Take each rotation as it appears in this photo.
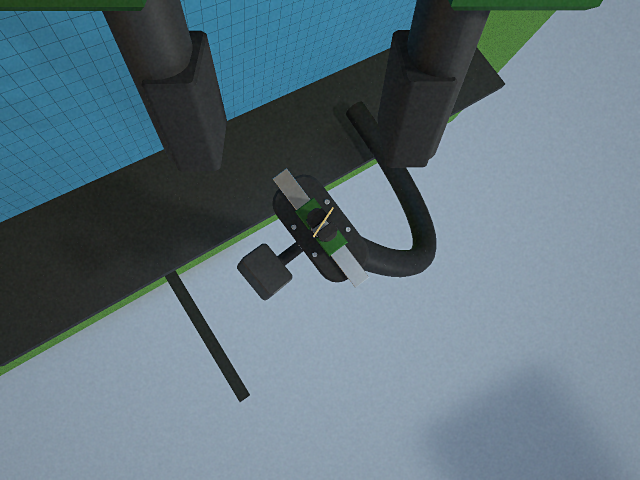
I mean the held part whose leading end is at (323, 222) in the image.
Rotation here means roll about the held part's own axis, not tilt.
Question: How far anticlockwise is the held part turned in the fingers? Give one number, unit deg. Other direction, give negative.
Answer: 18.8
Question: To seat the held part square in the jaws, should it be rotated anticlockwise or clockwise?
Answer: Clockwise
